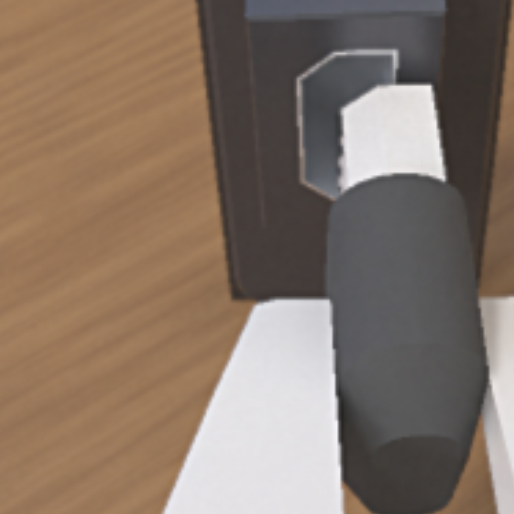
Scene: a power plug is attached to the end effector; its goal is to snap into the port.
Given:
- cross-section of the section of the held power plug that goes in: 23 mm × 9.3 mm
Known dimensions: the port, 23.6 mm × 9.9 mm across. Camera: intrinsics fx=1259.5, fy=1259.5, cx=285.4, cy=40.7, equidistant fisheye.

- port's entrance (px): (346, 131)
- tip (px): (381, 155)
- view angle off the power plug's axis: 49.1 deg
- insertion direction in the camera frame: [0.00, -0.67, 0.74]
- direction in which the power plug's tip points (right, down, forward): [-0.03, -0.69, 0.72]
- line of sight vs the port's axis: 46.4 deg
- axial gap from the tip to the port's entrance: 1 mm
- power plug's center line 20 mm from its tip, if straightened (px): (391, 299)
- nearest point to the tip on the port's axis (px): (347, 140)
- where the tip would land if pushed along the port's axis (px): (380, 146)
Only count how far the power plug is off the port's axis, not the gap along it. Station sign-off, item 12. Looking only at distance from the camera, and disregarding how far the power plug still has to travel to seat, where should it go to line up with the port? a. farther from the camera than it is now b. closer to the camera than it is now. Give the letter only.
b
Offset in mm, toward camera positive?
-3 mm
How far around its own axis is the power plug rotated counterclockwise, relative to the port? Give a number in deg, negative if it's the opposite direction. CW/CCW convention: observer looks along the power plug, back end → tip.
-2.2
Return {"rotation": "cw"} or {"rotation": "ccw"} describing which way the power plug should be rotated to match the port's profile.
{"rotation": "ccw"}
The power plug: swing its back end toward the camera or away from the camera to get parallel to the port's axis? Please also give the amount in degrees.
toward, 1.5 deg
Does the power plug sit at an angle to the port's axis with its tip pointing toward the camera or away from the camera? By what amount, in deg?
toward, 1.5 deg
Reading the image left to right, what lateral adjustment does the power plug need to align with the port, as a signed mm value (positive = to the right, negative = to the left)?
-4 mm
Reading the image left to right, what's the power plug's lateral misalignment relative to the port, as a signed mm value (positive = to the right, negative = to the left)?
+4 mm
